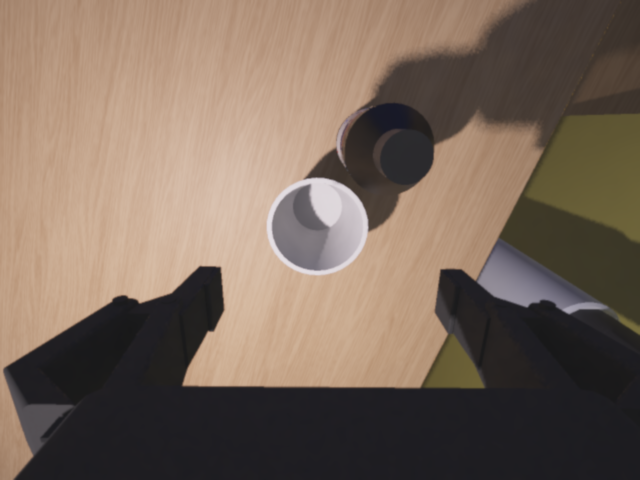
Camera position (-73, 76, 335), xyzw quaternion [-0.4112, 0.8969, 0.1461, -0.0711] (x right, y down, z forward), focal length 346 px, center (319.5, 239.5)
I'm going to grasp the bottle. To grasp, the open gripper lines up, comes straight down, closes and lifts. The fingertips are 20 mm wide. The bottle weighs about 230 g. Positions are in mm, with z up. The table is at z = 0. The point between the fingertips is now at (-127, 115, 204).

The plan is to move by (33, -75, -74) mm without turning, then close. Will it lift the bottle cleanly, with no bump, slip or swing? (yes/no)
no

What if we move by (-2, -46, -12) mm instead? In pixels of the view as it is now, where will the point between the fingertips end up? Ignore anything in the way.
(415, 216)

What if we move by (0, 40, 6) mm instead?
(259, 351)

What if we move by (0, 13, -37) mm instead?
(309, 271)

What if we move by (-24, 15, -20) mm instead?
(337, 321)
